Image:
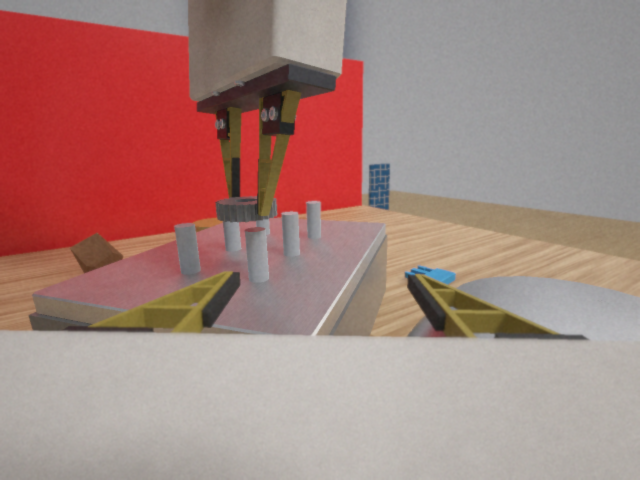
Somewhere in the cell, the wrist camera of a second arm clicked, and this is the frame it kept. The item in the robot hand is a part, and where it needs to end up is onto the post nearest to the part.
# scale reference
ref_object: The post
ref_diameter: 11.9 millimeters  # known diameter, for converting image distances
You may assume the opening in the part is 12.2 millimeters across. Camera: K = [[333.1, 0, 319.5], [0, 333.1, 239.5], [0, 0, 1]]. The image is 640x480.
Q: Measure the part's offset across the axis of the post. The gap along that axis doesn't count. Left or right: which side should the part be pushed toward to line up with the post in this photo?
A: right
